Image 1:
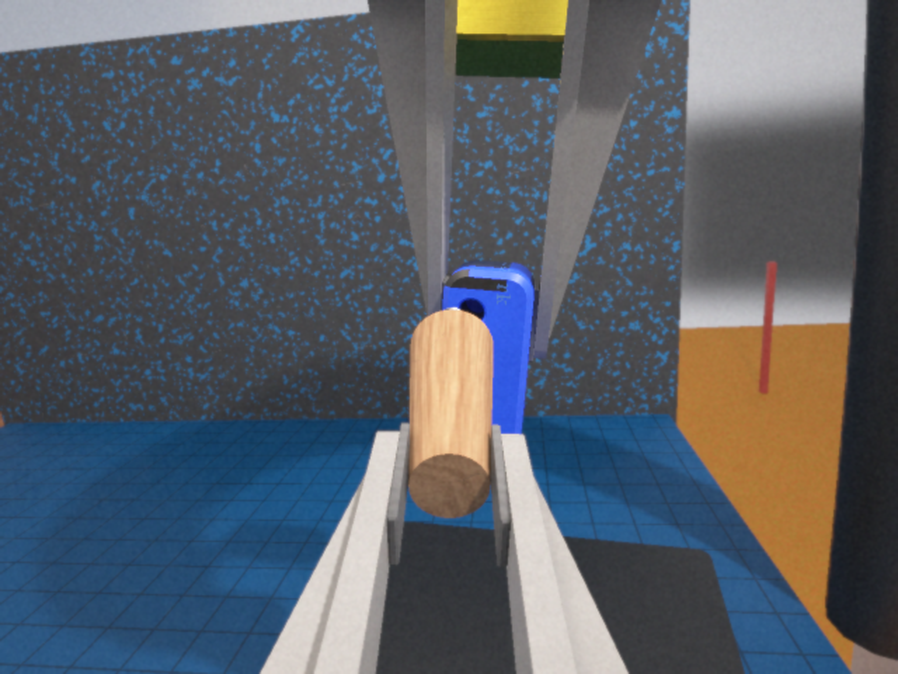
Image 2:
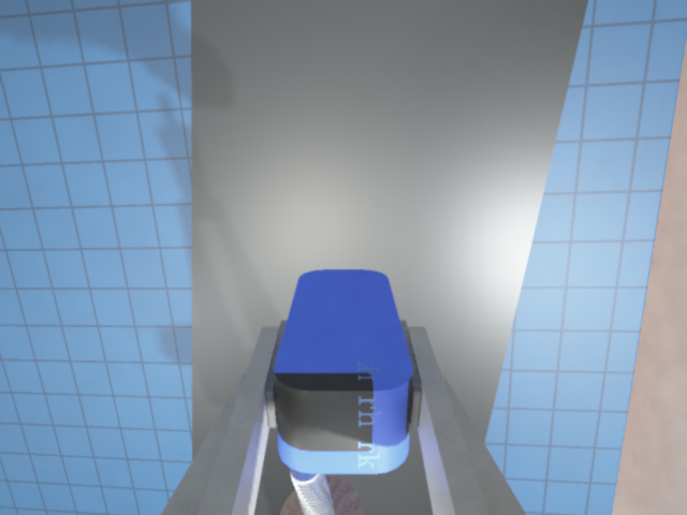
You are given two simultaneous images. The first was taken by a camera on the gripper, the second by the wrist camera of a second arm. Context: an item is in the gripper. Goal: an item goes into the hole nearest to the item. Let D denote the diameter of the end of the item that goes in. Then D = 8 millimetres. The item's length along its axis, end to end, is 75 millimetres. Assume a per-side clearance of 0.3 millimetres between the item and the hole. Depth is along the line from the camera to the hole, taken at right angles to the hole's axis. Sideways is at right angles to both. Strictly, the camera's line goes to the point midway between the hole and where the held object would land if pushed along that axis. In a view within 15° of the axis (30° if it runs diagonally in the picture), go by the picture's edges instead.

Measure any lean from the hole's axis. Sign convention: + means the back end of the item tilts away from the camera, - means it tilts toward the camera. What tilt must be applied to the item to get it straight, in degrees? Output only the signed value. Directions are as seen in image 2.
-8
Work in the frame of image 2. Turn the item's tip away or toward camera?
away
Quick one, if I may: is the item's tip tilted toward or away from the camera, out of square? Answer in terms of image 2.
Toward
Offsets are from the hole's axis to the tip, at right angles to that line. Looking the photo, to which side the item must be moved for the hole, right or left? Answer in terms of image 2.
Right
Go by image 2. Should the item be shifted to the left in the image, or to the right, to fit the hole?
It should be shifted to the right.
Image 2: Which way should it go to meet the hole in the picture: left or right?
Right
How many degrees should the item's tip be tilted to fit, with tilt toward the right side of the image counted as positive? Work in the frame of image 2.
10°
